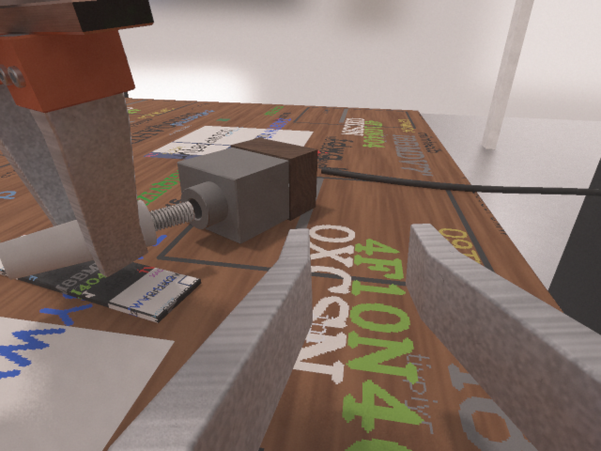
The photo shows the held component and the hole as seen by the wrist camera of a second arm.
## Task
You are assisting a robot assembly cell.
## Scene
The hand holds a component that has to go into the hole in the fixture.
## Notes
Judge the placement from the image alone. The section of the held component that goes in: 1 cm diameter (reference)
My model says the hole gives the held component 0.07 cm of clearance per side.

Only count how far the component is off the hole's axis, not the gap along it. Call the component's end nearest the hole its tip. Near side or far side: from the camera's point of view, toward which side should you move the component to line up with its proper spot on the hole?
Far side

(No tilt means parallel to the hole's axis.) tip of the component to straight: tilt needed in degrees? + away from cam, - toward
+14°

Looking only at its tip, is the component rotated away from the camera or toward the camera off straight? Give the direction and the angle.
Toward the camera, 14°

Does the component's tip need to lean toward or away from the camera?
It needs to lean away from the camera.

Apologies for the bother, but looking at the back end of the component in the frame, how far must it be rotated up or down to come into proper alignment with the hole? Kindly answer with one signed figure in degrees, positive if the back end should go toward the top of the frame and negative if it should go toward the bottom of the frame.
-6°

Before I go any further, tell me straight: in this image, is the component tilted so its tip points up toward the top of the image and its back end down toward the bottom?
No
